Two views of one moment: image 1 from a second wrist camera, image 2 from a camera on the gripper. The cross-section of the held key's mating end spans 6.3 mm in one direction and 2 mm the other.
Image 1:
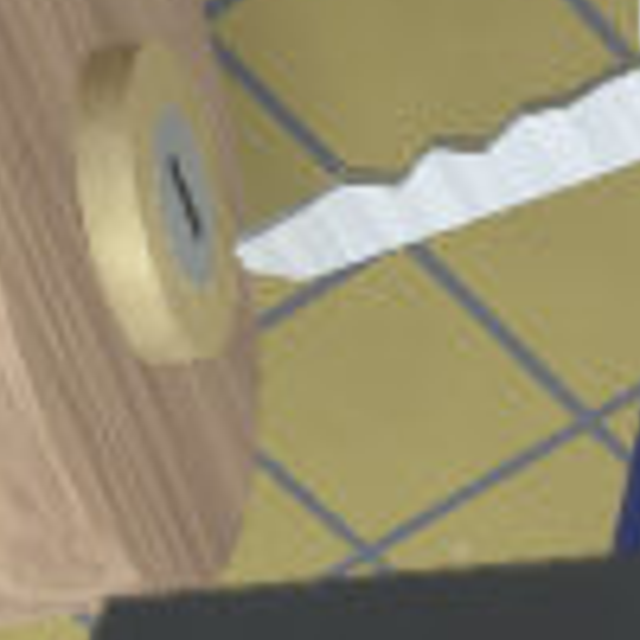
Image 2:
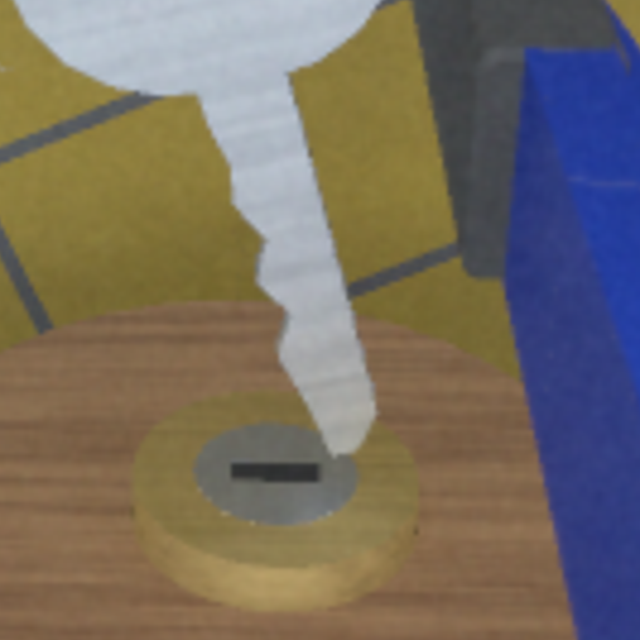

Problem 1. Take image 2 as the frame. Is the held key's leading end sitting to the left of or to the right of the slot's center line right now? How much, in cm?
right, 0.49 cm
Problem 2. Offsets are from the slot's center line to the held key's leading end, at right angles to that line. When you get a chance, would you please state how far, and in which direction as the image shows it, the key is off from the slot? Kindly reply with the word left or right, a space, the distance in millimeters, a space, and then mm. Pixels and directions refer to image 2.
right 4.9 mm
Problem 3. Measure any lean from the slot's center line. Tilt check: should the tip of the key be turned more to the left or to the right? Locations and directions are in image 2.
left
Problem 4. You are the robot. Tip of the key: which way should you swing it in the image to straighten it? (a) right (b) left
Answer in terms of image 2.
b
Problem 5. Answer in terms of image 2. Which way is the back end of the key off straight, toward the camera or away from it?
Toward the camera, by 8°.
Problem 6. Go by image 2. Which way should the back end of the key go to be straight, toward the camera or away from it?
Away from the camera, by 8°.
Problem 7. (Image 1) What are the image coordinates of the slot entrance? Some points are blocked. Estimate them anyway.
[185, 197]
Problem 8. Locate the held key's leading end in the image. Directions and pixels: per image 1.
[244, 250]
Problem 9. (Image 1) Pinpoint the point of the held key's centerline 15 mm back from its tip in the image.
[436, 180]
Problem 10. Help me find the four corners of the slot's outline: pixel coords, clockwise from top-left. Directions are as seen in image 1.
[172, 147], [202, 227], [197, 247], [167, 166]
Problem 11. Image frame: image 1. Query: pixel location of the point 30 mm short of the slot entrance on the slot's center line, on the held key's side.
[628, 121]
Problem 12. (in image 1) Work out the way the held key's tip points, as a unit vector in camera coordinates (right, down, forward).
[-0.91, 0.31, 0.27]
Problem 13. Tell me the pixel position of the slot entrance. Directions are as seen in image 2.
[275, 472]
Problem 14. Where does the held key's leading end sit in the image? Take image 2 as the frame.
[343, 444]
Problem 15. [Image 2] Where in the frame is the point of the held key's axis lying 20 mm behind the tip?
[282, 223]
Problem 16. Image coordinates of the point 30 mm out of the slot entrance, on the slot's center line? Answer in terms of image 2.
[291, 102]
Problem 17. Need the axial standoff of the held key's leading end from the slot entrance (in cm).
0.26 cm
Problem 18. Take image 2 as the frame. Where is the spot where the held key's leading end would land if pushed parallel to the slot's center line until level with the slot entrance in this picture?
[341, 474]
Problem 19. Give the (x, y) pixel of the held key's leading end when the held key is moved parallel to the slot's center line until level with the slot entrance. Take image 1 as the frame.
[207, 257]
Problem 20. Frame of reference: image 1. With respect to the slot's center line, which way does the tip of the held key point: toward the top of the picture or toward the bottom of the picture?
down
